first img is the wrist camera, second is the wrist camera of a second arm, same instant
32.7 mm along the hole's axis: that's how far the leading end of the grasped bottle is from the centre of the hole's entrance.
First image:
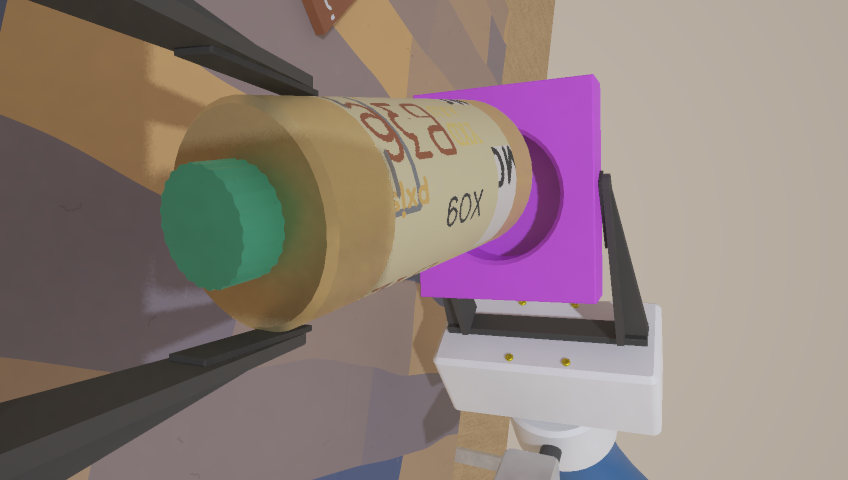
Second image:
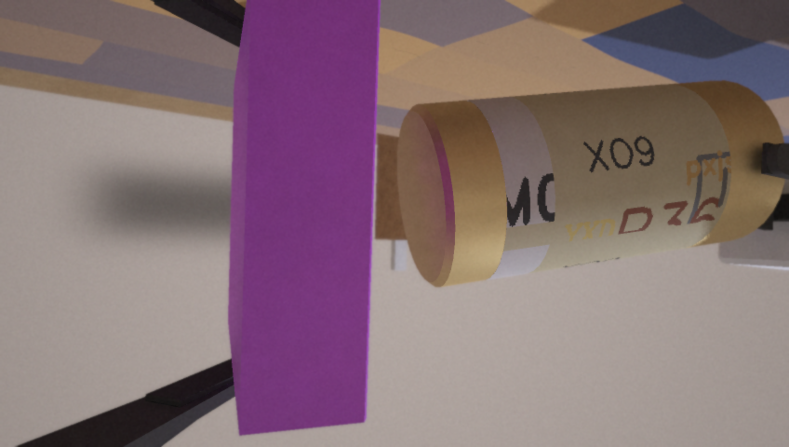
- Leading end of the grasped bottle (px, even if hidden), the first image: [466, 173]
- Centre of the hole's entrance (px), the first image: [492, 195]
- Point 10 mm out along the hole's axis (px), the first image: [486, 195]
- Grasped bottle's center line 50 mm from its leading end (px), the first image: [397, 187]
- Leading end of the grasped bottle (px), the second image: [418, 197]
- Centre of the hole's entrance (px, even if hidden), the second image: [325, 195]
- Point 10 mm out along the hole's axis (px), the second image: [358, 197]
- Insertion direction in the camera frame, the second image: [-0.94, -0.02, -0.33]
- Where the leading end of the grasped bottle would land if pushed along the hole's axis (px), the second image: [319, 193]
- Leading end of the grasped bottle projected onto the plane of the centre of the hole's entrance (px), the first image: [490, 175]

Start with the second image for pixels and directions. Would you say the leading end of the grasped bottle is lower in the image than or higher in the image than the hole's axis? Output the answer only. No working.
Higher

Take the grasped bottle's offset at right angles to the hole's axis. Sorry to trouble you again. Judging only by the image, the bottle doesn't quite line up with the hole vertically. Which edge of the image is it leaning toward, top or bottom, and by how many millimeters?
Top, 0.7 mm

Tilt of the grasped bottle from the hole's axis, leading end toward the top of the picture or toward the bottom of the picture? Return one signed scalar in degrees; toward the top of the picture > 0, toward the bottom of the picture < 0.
-9

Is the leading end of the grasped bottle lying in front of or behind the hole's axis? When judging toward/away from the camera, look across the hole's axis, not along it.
Behind

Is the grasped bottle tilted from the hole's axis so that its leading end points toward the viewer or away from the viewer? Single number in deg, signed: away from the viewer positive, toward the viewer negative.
+6

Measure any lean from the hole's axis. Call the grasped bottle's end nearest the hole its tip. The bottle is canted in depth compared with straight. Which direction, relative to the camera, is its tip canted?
Away from the camera
